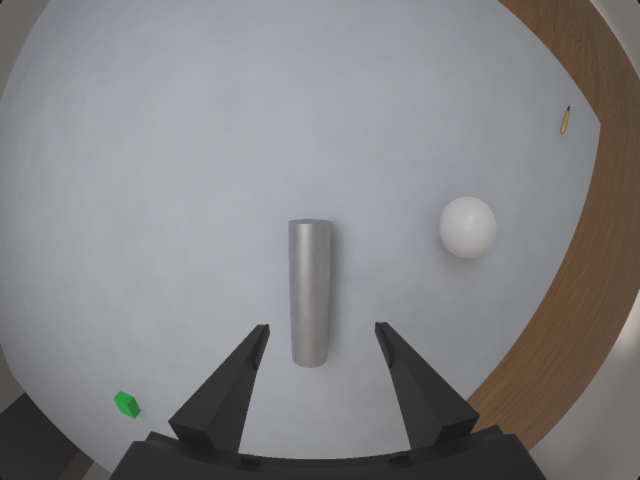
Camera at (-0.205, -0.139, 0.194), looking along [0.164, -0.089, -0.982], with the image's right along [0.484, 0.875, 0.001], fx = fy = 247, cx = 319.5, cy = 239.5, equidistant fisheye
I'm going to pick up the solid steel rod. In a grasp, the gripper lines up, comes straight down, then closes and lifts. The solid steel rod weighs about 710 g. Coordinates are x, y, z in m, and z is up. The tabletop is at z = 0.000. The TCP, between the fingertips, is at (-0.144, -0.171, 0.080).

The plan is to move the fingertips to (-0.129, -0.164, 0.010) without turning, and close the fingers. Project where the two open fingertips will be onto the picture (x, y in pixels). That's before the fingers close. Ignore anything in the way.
(304, 294) and (373, 292)

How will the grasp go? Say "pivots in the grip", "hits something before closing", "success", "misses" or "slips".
hits something before closing
